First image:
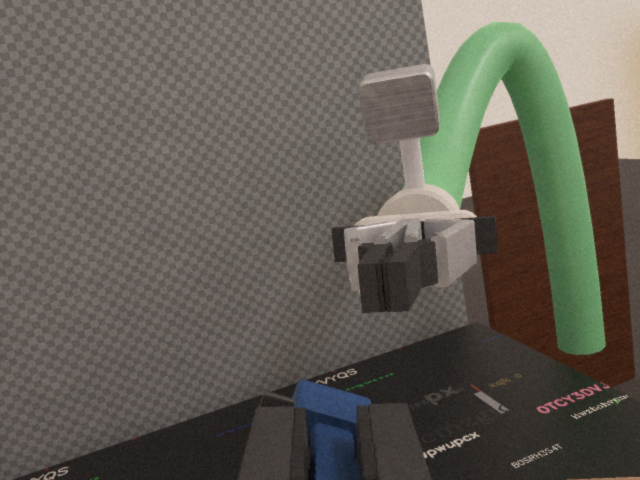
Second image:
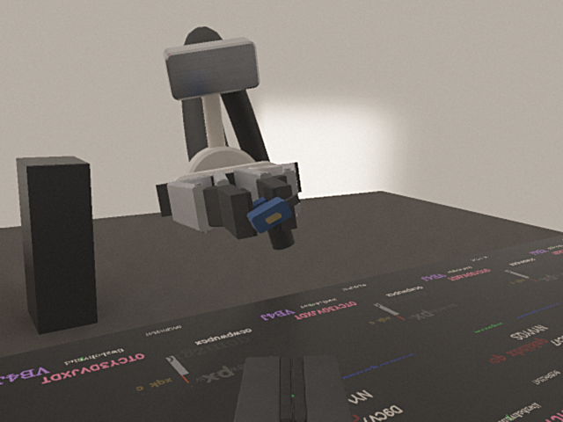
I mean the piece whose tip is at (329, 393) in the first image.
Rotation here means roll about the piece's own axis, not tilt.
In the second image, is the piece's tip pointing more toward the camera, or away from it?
toward
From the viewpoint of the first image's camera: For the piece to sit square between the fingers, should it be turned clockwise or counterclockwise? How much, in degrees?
19.7 deg counterclockwise
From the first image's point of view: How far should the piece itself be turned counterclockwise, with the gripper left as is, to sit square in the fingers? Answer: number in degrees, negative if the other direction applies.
+19.7
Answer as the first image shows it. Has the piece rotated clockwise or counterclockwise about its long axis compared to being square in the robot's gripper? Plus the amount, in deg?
19.7 deg clockwise
